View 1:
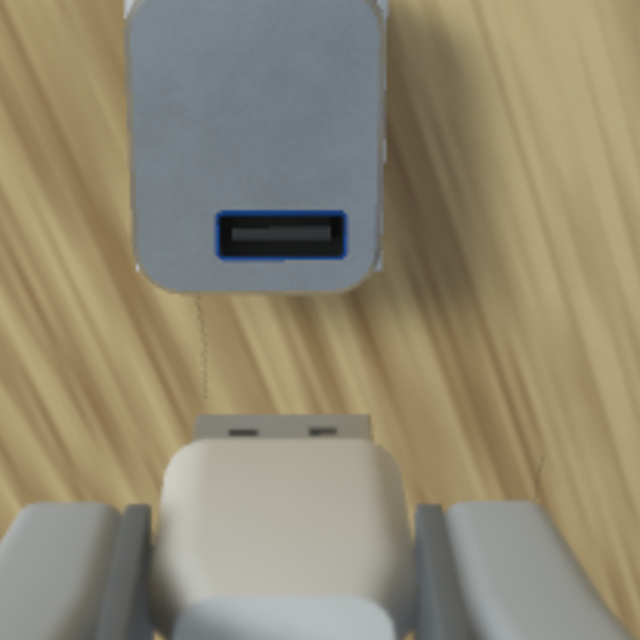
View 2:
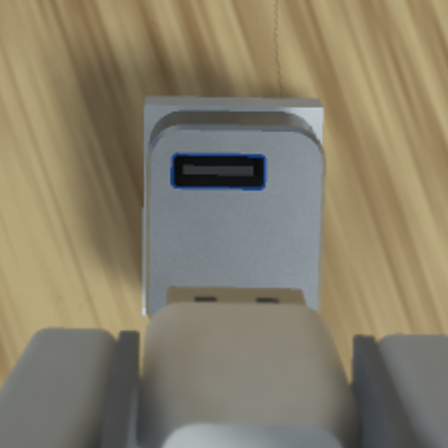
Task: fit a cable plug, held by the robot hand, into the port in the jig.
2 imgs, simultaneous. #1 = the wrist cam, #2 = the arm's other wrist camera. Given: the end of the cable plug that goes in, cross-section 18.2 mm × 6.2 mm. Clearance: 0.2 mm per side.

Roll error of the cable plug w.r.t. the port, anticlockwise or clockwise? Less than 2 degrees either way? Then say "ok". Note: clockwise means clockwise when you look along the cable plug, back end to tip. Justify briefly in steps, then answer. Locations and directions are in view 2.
Across its tip, its midline runs from [166, 307] to [302, 309]
Matched to the port, that would run from [166, 307] to [302, 309]
So it's rolled about 0°
=> ok
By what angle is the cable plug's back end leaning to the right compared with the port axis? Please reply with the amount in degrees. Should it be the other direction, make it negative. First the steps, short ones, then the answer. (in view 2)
Tip at [234, 308]
30 mm back along its center line: [247, 416]
If it were straight, that would be at [247, 416]
The difference has a component of 0.0 px to the right
At about 9.51 px/mm, that's 0.0 / 9.51 = 0.0 mm
Its back end leans asin(0.0 / 30) = 0° that way
=> 0
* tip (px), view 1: [283, 440]
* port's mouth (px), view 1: [281, 235]
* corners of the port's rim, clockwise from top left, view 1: [218, 214], [344, 213], [343, 256], [219, 256]
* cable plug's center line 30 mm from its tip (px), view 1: [283, 581]
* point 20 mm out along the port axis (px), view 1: [281, 277]
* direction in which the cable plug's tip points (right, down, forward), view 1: [0.01, -0.37, 0.93]
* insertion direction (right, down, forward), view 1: [0.01, -0.37, 0.93]
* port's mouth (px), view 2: [218, 171]
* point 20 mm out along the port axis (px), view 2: [221, 197]
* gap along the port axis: 75.1 mm
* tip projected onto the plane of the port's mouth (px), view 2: [217, 171]
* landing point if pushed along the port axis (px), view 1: [282, 235]
